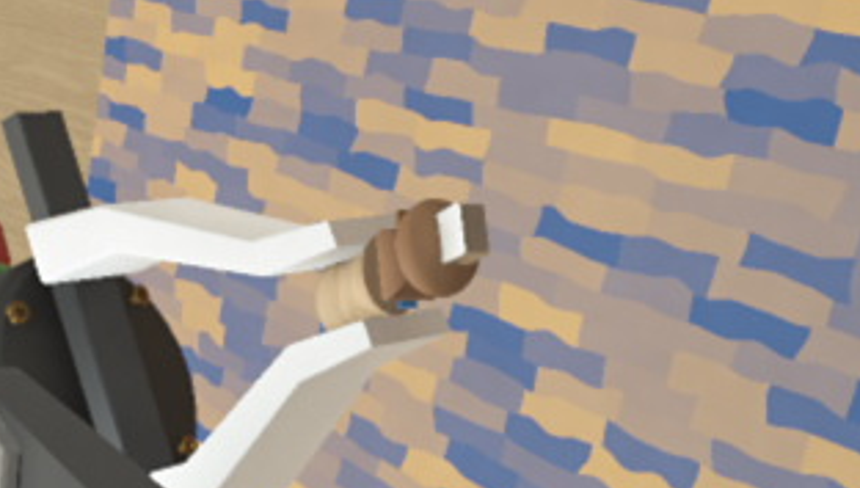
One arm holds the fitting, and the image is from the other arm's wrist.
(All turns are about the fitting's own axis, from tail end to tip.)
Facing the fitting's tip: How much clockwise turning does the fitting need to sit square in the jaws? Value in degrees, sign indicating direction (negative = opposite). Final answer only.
-15

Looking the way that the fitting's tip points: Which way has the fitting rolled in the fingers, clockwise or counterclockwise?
Counterclockwise

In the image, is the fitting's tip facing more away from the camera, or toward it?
Toward
